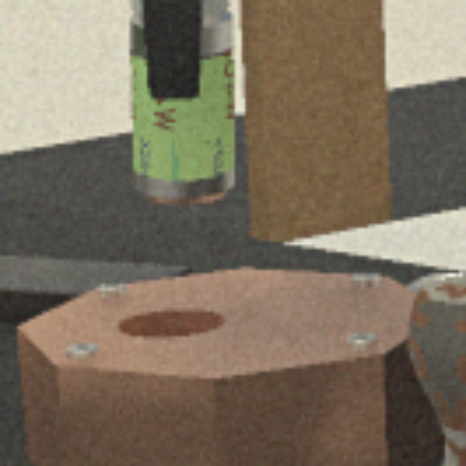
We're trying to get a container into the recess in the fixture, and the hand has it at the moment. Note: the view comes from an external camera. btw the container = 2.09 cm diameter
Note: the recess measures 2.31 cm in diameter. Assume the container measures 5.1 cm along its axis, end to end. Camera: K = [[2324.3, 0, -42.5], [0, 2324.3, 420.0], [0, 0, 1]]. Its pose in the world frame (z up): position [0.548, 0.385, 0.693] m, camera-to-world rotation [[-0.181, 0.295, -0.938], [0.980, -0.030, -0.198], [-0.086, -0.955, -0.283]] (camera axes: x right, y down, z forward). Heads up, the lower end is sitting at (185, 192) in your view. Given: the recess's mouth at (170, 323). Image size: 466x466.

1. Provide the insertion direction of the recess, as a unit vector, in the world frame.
[0.00, 0.00, -1.00]

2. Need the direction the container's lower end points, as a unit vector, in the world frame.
[-0.10, -0.04, -0.99]

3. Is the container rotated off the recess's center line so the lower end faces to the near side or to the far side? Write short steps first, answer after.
If it were straight, the container would be seen about 79° from end-on
It's seen about 73° from end-on
Its tail end leans 79 - 73 = 6° to the near side, so its lower end points to the far side
Answer: far side

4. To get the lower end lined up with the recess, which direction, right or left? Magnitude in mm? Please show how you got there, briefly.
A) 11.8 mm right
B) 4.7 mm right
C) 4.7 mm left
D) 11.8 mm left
Lower end at (185, 192), recess at (170, 323)
Gap along the axis ≈ 27.7 mm
Pushed straight in, it lands at (192, 321)
Its miss has a component of 22.2 px right
Scale that way ≈ 4.75 px/mm
Offset = 22.2 / 4.75 = 4.7 mm
Answer: C

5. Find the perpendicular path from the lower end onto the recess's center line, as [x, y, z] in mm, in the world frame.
[1.3, -4.6, 0.0]

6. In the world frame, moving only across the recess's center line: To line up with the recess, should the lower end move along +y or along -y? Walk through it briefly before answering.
Move right ≈ -4.7 mm, along [-0.11, 0.99, 0.00]
Move to the far side ≈ -0.8 mm, along [-0.99, -0.11, 0.00]
y: -4.7 × 0.99 + -0.8 × -0.11 = -4.6 mm
Answer: -y

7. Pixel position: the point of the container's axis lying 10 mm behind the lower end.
(184, 146)

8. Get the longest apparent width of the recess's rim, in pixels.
109

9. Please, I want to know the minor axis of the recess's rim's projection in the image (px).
27

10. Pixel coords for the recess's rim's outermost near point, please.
(171, 337)

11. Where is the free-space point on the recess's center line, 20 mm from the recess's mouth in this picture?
(164, 231)

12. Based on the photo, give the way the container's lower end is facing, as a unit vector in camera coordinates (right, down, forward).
[0.06, 0.92, 0.38]

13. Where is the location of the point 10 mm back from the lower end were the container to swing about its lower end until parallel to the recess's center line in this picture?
(182, 145)

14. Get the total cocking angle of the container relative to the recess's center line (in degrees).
6

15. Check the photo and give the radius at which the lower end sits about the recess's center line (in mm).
4.7
